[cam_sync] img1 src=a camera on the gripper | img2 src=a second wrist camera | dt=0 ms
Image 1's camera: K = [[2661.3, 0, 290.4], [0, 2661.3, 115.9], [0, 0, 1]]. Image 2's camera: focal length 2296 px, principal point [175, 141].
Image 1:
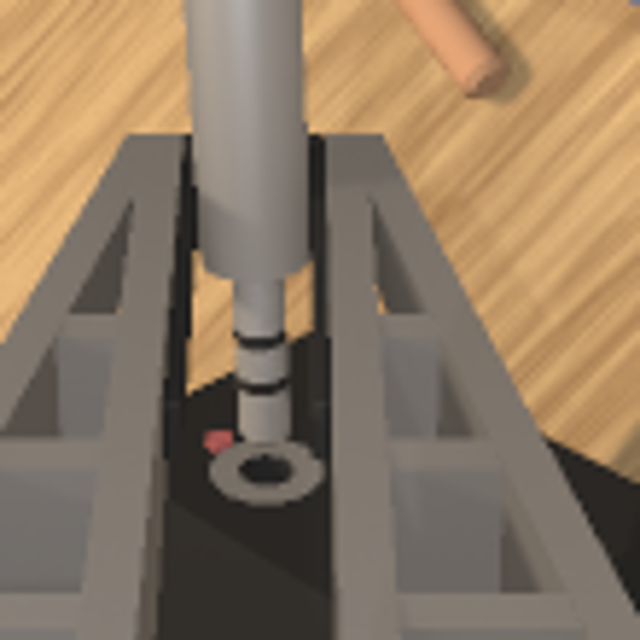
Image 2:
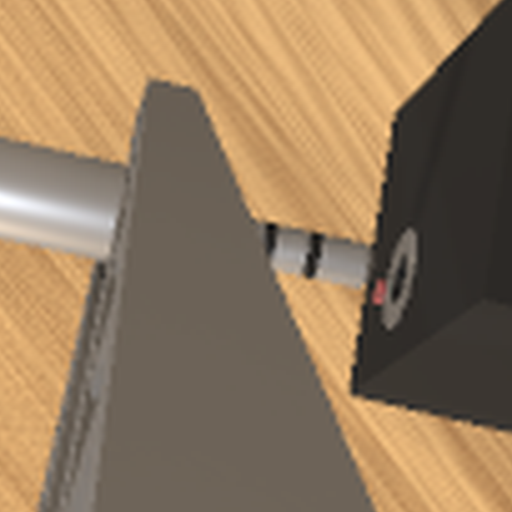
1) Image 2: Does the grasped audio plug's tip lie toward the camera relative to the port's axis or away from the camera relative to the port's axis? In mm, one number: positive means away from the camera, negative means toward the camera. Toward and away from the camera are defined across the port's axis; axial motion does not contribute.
+1
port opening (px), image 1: [266, 470]
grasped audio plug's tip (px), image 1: [265, 435]
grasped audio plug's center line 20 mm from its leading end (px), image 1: [251, 174]
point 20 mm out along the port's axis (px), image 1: [265, 215]
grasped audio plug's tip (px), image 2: [369, 267]
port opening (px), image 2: [400, 278]
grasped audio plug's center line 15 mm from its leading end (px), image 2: [179, 226]
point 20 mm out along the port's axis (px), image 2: [147, 217]
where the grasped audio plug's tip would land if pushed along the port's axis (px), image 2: [398, 274]
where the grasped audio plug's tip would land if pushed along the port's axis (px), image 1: [265, 464]

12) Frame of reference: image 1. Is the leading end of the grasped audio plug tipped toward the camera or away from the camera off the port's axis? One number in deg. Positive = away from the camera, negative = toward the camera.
-2

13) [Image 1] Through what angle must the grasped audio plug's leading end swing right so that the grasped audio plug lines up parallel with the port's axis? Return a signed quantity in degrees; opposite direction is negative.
-2
